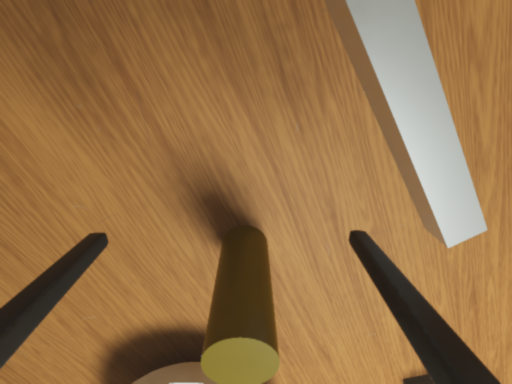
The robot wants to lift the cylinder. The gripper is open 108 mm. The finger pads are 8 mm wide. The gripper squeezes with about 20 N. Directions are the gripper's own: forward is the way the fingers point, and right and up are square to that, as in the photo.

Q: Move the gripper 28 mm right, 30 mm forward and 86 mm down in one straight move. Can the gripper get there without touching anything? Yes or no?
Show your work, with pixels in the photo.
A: Path of the gripper's tip: [229, 237] to [277, 314]
Height above the table: 76 mm to 46 mm
Nothing is in the way.
Answer: Yes
